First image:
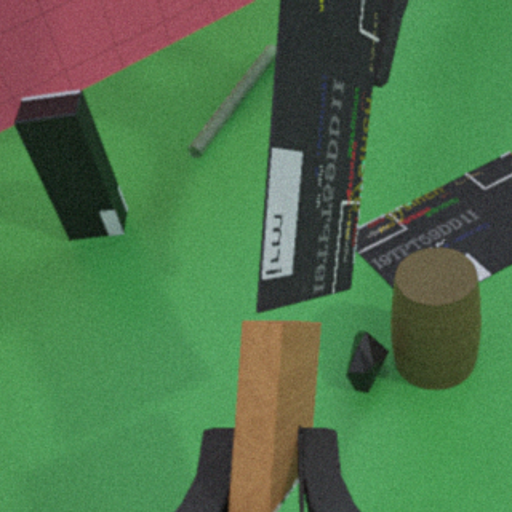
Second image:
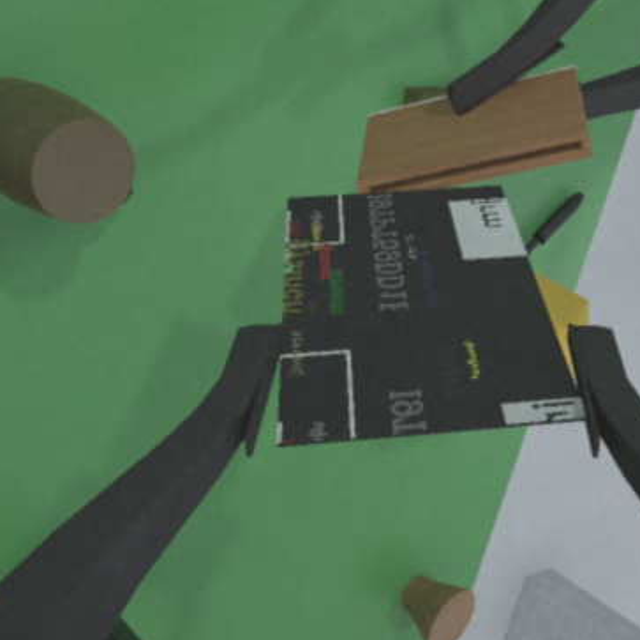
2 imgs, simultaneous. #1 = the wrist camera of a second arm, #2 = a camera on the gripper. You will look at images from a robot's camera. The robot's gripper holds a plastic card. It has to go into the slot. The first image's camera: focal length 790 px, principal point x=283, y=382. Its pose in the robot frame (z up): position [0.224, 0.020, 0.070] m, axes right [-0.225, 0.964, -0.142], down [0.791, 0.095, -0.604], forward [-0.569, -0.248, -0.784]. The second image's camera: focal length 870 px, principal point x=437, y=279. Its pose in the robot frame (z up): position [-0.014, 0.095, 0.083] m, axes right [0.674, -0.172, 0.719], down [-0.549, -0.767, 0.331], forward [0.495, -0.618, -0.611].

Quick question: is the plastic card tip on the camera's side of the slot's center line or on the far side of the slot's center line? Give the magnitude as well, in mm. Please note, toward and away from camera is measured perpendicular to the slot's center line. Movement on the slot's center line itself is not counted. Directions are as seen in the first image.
Far side, 19 mm
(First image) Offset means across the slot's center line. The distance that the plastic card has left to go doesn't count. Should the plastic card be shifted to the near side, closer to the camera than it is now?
Yes
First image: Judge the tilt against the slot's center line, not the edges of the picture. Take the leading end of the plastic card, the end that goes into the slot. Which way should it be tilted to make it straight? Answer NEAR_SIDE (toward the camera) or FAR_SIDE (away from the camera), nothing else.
NEAR_SIDE
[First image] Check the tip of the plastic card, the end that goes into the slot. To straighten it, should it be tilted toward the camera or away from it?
Toward the camera
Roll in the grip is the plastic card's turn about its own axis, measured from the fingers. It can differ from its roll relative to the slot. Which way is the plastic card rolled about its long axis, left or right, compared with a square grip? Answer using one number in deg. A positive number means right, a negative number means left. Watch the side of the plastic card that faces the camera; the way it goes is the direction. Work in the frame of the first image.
0
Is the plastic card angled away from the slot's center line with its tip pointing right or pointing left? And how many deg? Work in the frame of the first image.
Left, 1°
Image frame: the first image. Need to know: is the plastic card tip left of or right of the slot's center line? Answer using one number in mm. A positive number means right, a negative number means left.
4
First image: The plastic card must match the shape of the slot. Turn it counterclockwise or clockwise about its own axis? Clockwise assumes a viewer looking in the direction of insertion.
Counterclockwise
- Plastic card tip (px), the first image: x=309, y=300
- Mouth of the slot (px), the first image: x=288, y=321
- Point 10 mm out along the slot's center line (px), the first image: x=292, y=275
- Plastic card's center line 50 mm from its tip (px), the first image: x=330, y=78
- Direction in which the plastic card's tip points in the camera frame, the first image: [-0.09, 0.96, 0.26]
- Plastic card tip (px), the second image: x=395, y=192
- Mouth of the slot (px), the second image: x=472, y=169
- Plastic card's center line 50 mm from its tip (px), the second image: x=414, y=309
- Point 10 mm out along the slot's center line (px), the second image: x=472, y=191
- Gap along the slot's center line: 5 mm
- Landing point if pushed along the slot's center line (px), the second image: x=397, y=181
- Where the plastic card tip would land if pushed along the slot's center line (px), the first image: x=307, y=322
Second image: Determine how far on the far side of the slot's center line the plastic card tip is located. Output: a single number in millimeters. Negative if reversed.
5
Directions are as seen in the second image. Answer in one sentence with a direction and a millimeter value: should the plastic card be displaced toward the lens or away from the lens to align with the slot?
It should be displaced 5 mm toward the lens.
